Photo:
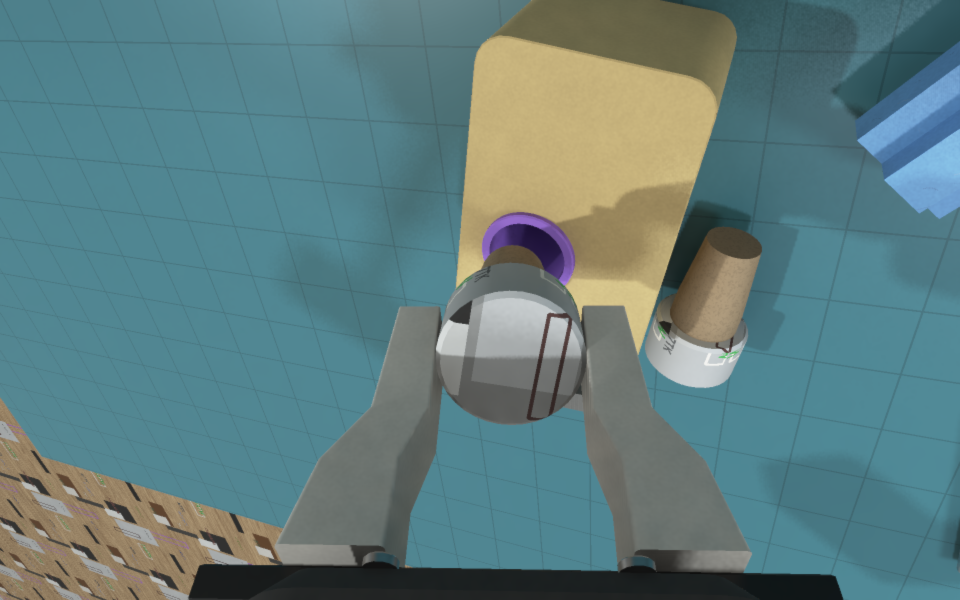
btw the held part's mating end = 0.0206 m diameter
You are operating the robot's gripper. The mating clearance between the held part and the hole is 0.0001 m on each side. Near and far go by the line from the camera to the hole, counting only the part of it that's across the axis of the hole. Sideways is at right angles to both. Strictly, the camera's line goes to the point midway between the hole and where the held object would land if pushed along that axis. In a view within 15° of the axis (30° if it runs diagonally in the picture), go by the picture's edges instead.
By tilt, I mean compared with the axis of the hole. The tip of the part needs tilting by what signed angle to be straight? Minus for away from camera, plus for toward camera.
+21°
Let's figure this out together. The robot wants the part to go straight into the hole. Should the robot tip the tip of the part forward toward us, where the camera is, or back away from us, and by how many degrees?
Forward toward us, 21 degrees.
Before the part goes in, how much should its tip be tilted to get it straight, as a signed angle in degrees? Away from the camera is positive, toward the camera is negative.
-21°
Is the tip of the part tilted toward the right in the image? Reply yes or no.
no
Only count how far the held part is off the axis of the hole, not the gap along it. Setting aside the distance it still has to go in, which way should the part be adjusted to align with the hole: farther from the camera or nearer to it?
Farther
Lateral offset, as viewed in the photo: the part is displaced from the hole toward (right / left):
Left
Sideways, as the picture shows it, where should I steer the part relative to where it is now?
Further right
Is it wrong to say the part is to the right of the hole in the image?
Yes
